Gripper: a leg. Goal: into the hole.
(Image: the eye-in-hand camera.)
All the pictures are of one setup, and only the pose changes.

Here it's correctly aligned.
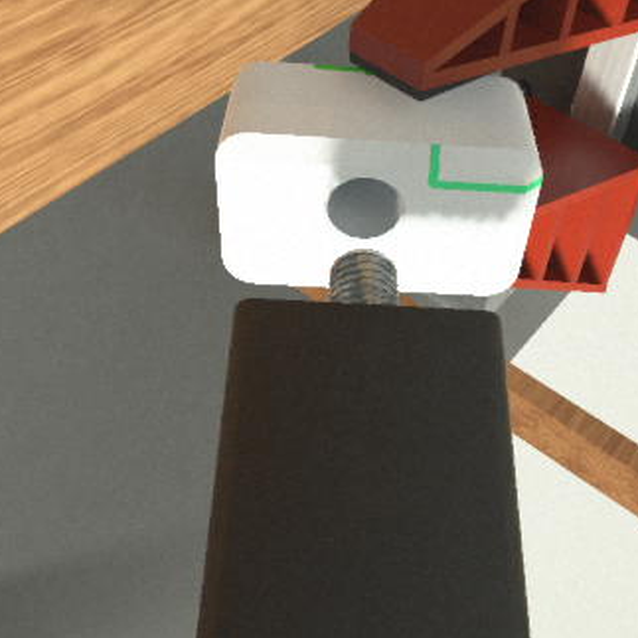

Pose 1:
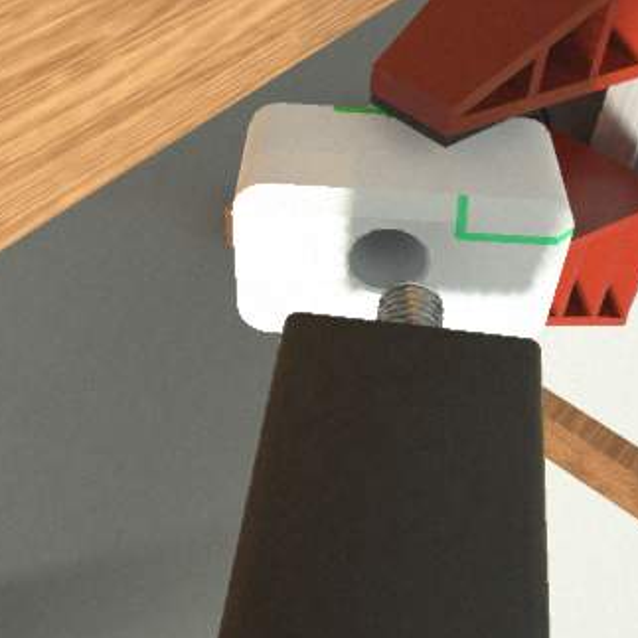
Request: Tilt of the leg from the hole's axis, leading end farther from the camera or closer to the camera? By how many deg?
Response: farther, 5°
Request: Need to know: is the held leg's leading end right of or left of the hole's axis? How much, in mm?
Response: right, 2.6 mm
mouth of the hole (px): [387, 262]

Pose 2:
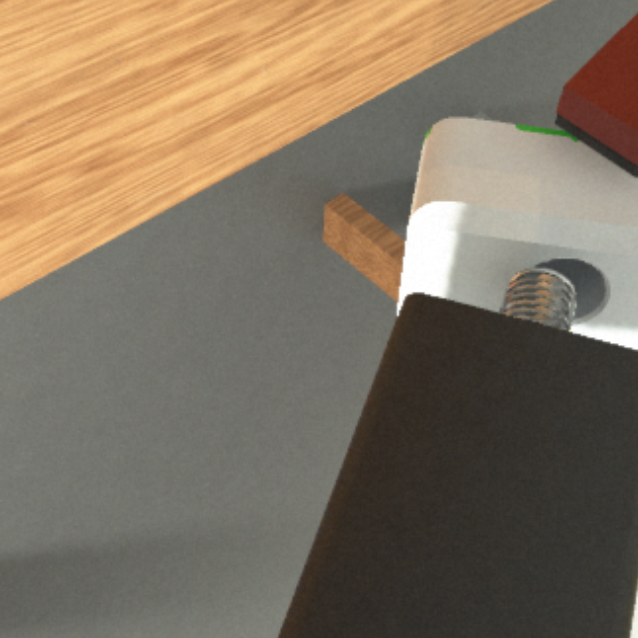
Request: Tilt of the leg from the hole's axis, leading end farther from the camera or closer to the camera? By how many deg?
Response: farther, 2°
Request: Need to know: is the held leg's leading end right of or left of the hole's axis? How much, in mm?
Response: left, 2.3 mm
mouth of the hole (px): [563, 293]

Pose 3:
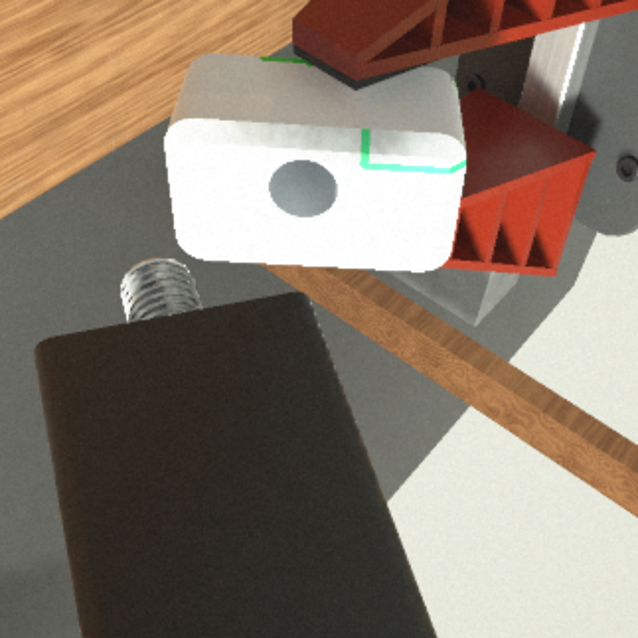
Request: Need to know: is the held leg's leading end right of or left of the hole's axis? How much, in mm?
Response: left, 15.1 mm
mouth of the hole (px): [303, 191]

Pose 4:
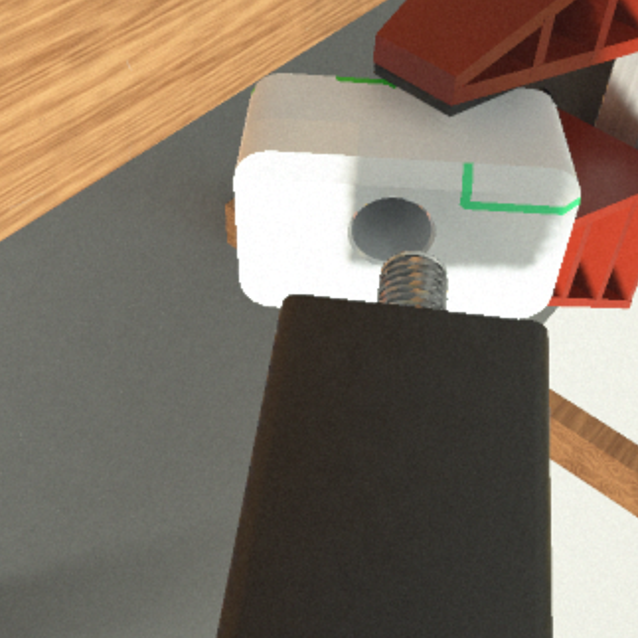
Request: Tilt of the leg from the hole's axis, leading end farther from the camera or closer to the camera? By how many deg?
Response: 0°
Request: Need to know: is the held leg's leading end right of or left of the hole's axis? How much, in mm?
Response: right, 2.4 mm
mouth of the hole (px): [391, 233]

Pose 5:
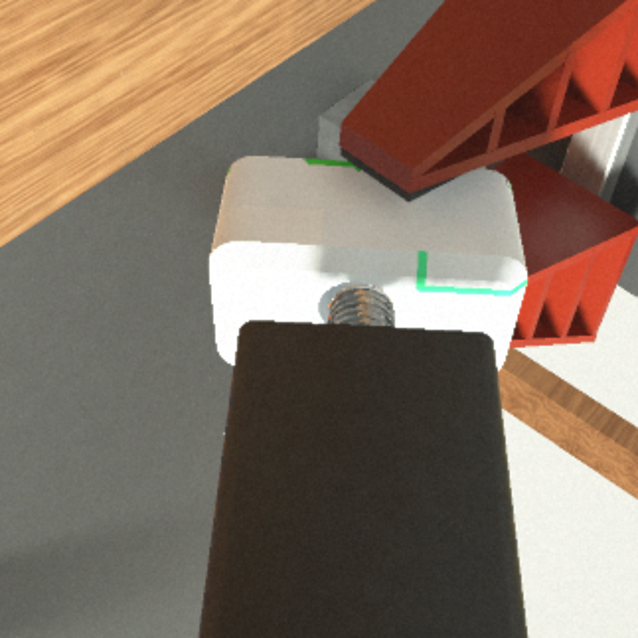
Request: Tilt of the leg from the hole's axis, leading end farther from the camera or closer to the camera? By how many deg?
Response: farther, 8°
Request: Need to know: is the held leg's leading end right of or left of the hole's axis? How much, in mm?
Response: right, 0.9 mm
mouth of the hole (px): [354, 311]

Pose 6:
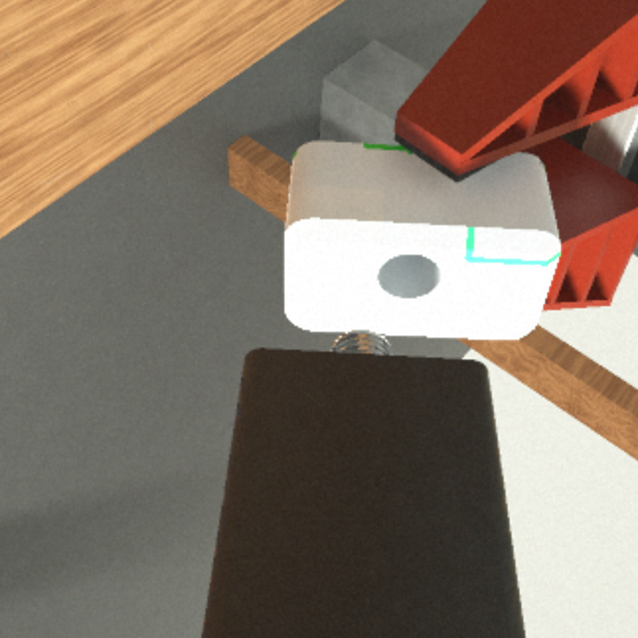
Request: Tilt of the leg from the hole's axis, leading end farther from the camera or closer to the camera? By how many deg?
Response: farther, 17°
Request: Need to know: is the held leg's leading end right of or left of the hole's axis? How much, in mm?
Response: left, 6.5 mm
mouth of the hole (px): [409, 278]
